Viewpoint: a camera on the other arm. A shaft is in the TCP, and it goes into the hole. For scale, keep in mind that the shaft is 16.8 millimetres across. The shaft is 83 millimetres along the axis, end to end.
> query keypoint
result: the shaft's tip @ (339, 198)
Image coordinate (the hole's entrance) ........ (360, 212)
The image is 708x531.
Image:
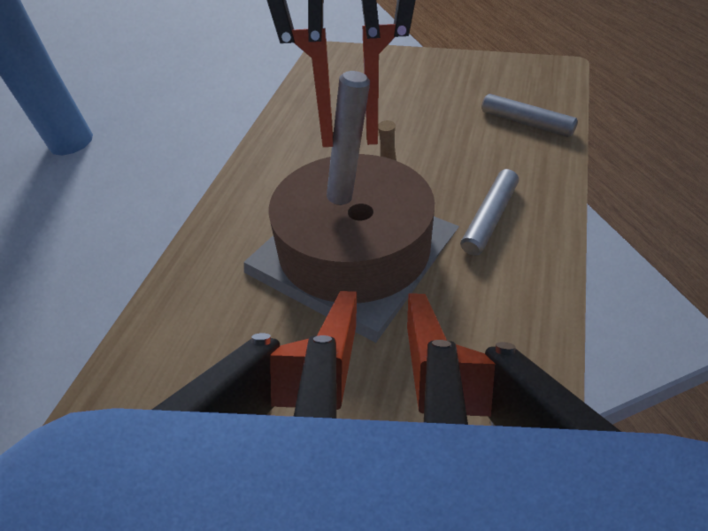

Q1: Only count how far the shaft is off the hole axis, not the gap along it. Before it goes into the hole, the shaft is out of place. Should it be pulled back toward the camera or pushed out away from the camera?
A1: Pulled back

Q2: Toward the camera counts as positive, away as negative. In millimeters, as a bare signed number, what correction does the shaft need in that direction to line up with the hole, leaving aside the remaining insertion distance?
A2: 3.4

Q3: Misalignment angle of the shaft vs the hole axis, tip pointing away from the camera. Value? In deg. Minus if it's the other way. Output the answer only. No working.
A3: -1

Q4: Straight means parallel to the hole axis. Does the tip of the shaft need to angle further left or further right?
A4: Further right

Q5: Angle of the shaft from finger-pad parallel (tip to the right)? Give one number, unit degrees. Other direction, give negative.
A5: -10

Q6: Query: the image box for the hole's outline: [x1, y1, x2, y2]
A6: [347, 203, 373, 220]

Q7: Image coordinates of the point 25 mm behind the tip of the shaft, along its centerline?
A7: (343, 167)

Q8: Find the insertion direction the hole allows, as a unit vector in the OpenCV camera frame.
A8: [0.04, 0.68, 0.73]

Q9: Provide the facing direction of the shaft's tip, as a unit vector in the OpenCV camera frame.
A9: [-0.13, 0.69, 0.71]

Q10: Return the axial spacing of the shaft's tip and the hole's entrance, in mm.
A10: 9.5

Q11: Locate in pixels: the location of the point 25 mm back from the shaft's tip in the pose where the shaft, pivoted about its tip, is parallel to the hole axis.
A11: (336, 167)

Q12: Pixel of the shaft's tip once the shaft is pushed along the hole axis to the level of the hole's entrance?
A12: (340, 209)

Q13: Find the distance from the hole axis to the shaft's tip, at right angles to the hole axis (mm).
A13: 14.0
